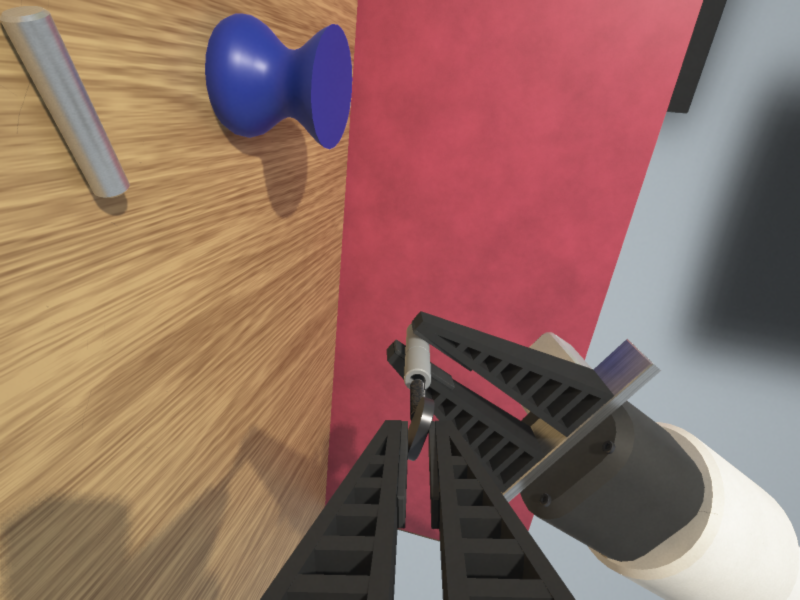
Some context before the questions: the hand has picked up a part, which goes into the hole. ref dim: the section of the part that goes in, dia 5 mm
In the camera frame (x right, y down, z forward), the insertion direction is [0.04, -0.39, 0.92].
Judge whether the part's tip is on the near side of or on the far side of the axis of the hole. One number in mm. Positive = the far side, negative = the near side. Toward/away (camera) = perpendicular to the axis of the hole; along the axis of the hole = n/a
-0.1
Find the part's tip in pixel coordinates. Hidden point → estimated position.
(417, 385)
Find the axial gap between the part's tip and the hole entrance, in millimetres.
3.0 mm
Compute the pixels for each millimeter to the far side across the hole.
2.5
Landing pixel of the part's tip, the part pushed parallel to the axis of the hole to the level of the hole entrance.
(417, 380)
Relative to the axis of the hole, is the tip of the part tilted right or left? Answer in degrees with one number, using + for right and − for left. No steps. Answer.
-1
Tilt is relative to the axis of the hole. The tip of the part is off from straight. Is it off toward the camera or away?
away
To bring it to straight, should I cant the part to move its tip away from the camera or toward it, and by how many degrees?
Tip toward the camera, 8°
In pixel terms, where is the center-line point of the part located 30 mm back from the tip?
(418, 436)
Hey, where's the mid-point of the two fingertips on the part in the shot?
(418, 433)
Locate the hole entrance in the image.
(417, 380)
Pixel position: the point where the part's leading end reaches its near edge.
(417, 378)
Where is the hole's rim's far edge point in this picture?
(417, 387)
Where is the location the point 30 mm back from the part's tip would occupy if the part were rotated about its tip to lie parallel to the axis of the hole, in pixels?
(417, 448)
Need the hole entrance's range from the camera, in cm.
15.7 cm
